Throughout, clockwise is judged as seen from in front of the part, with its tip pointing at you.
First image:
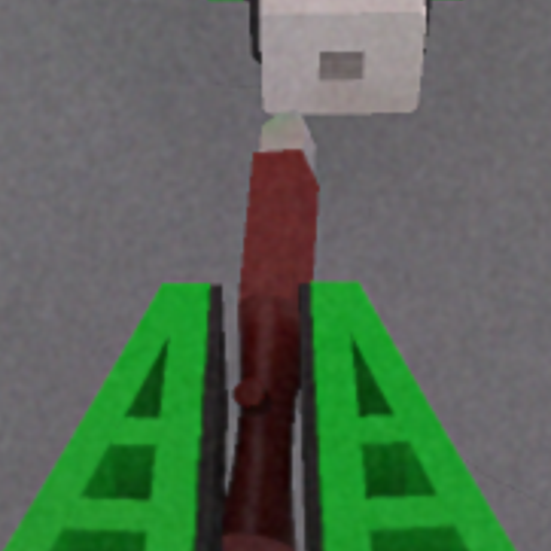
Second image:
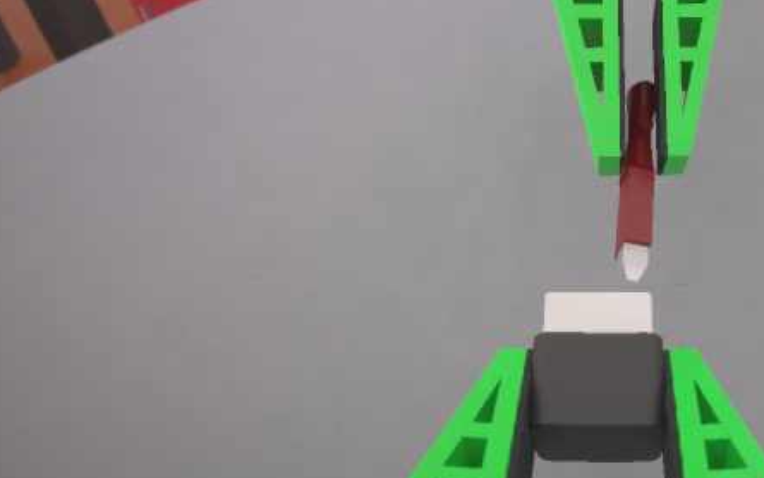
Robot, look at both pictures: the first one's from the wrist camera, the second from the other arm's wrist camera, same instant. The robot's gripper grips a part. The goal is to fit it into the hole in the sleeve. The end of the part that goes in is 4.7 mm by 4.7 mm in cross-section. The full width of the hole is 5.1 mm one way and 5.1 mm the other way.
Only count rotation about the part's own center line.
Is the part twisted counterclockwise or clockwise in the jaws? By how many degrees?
Clockwise, 15°
